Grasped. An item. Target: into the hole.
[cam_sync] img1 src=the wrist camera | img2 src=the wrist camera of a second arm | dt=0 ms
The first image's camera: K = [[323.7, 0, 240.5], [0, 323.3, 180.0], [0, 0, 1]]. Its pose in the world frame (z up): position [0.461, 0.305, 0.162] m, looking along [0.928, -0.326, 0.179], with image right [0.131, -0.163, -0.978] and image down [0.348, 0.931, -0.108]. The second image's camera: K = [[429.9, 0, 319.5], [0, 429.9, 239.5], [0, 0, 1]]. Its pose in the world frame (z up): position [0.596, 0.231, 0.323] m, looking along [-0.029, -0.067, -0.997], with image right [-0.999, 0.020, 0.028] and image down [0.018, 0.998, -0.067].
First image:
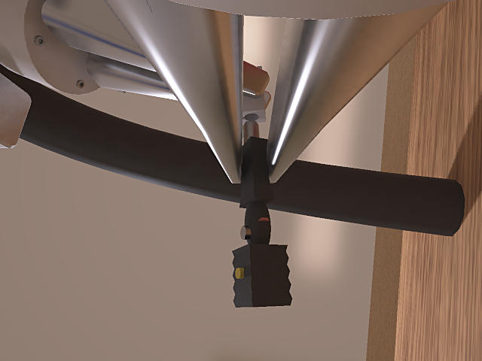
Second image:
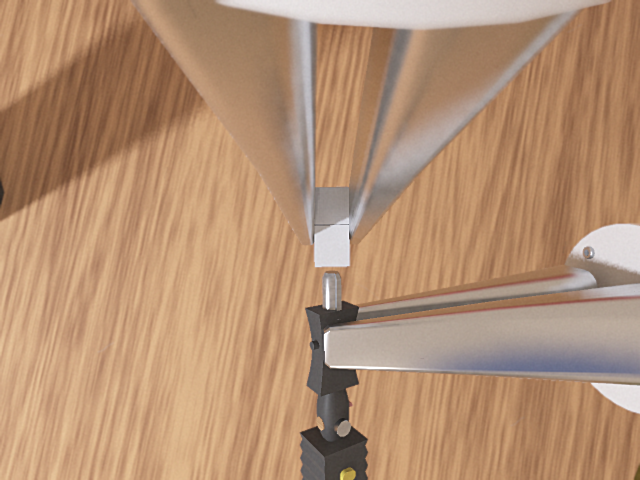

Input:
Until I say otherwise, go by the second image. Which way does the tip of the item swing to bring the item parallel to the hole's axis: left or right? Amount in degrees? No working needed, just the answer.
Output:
0.1° left
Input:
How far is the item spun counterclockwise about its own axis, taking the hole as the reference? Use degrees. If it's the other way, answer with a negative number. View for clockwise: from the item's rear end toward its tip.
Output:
-30.2
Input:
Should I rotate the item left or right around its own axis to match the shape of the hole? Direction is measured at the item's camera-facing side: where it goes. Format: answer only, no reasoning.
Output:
left
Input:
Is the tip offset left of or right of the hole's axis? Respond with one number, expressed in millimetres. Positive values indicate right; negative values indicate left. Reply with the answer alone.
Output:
+0.1
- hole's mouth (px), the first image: (251, 117)
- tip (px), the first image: (251, 122)
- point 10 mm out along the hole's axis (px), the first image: (252, 136)
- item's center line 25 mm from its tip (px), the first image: (254, 174)
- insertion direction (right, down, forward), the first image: [-0.03, -0.93, 0.35]
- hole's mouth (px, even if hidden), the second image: (331, 262)
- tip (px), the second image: (331, 272)
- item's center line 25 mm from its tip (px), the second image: (332, 347)
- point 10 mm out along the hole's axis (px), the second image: (331, 293)
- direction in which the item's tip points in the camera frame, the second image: [-0.01, -0.99, -0.13]
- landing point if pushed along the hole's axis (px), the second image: (331, 262)
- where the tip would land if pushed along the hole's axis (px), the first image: (251, 117)
